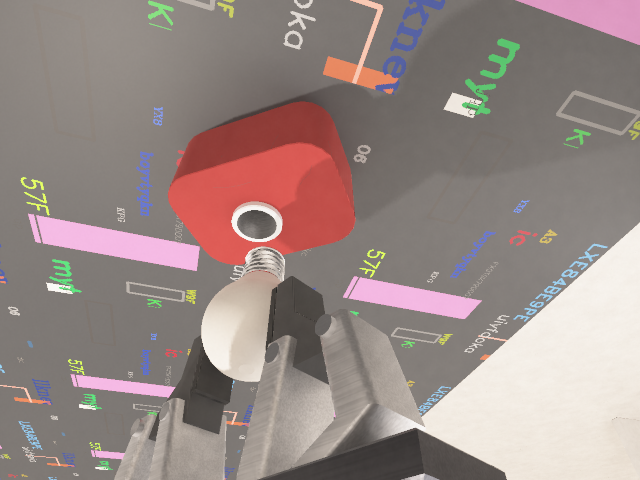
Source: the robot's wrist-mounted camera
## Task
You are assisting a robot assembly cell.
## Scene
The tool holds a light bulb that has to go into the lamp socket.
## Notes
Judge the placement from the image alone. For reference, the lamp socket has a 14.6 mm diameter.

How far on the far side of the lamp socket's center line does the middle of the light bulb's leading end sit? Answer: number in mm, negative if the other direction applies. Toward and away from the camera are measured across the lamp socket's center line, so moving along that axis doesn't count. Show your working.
Leading end at [265, 261], lamp socket at [256, 225]
Gap along the axis ≈ 15.8 mm
Pushed straight in, it lands at [269, 229]
Its miss has a component of 3.0 px to the far side
Scale that way ≈ 1.95 px/mm
Offset = 3.0 / 1.95 = 1.5 mm
Answer: 1.5
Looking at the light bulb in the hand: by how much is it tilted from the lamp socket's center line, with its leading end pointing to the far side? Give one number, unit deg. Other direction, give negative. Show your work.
If it were straight, the light bulb would be seen about 48° from end-on
It's seen about 38° from end-on
Its tail end leans 48 - 38 = 10° to the near side, so its leading end points to the far side
Answer: 10
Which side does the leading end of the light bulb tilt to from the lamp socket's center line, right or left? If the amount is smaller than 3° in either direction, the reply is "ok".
ok
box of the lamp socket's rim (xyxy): [236, 210, 276, 239]
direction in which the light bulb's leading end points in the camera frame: [-0.01, -0.56, 0.83]
